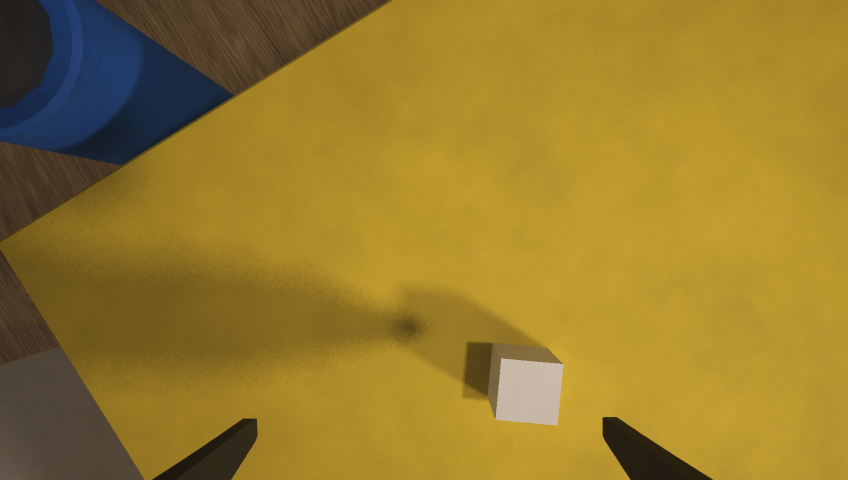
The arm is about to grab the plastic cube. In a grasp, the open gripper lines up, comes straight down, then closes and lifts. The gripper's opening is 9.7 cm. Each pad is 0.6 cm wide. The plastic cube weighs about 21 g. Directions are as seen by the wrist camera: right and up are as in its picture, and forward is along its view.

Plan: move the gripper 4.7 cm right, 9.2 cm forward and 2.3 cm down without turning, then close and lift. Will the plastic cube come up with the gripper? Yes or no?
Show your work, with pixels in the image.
Open fingertips: [424, 399] and [627, 398]
Their height above the table: 1.8 cm
Way in: clear.
The fingers overlap it by 1.0 cm from their tips.
Width at the pads: 2.8 cm
Once gripped, the pads press on it about 5° from head-on.
Weight: about 21 g
Center of mass: [523, 381], 0.7 cm horizontally from the middle of where it's gripped
The pads can hold that.
Answer: Yes

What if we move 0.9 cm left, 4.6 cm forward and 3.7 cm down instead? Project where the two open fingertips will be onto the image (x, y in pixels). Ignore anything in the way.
[276, 474] and [530, 473]

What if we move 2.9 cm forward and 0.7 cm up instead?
[287, 373] and [569, 371]
